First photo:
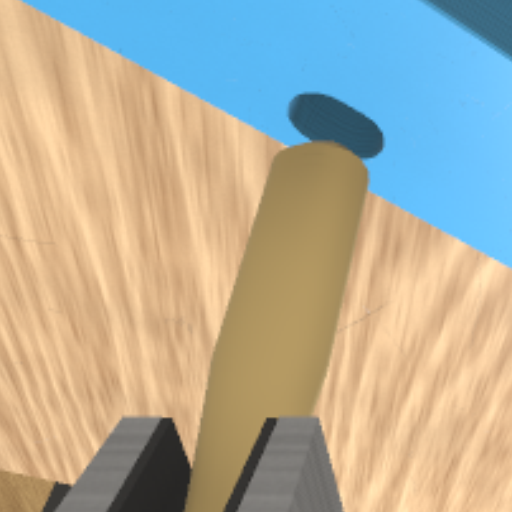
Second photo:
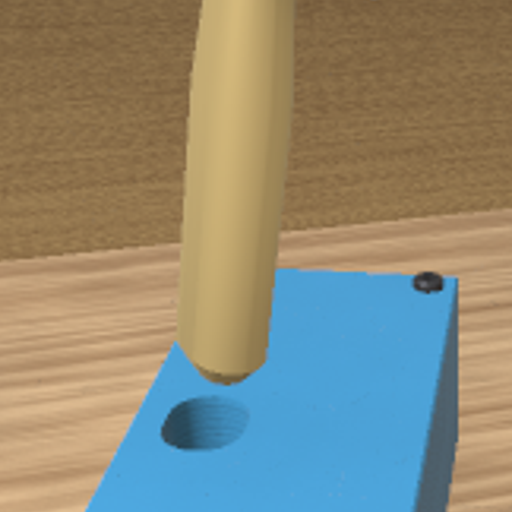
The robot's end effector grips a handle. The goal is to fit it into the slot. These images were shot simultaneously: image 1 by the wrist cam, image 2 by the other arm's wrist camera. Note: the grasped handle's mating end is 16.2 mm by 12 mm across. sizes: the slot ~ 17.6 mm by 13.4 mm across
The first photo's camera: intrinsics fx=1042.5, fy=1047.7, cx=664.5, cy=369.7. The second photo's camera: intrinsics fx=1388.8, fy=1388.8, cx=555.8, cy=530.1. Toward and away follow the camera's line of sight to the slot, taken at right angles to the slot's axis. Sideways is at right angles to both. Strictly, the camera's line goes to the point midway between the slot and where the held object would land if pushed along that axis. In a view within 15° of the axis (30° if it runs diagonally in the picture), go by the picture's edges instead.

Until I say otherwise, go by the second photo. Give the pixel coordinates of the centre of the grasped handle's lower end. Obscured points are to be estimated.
[219, 368]
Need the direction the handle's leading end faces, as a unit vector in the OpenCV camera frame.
[-0.21, 0.78, 0.59]
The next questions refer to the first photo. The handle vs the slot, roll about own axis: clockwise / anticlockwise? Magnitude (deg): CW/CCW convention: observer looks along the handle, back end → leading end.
40° anticlockwise
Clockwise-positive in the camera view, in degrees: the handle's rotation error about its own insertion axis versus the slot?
-40°
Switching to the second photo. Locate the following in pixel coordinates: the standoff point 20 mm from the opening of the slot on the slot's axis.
[192, 311]
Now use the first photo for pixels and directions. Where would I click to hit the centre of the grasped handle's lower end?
[325, 157]
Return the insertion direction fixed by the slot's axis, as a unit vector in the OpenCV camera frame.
[0.11, -0.85, 0.52]
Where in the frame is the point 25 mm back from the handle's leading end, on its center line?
[297, 262]
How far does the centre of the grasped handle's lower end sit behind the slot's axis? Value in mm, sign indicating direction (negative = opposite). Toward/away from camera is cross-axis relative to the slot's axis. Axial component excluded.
-3.1
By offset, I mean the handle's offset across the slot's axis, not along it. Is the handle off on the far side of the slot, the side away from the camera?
No
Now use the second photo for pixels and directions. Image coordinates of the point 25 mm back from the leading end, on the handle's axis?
[231, 225]
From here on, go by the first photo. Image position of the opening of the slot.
[336, 127]
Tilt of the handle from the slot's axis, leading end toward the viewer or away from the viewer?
Away
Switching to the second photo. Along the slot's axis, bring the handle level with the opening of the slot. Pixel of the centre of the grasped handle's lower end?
[225, 421]
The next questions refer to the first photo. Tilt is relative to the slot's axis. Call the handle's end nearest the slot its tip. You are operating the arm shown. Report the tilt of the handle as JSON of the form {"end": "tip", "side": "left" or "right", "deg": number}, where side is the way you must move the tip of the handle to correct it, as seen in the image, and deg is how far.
{"end": "tip", "side": "right", "deg": 4}
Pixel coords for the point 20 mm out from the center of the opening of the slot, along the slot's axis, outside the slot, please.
[304, 213]
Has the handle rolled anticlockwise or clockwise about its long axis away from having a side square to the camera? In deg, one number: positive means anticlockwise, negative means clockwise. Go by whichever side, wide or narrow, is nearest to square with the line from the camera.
+25
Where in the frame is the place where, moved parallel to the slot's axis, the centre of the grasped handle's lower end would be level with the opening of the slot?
[340, 116]
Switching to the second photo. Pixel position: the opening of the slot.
[206, 422]
